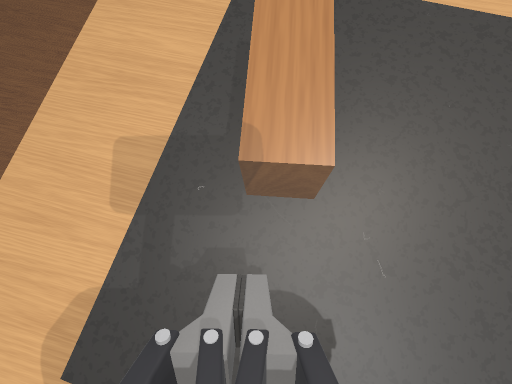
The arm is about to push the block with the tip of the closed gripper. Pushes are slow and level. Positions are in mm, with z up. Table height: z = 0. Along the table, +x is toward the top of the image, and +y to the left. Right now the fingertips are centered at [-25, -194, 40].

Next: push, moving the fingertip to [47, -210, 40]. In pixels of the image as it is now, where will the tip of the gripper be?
[277, 141]

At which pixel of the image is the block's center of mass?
[286, 104]

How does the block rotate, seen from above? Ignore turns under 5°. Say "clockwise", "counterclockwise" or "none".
none

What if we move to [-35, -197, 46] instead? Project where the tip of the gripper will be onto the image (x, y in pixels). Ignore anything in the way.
[250, 322]

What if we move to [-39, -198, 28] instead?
[253, 323]

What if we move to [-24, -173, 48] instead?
[189, 292]
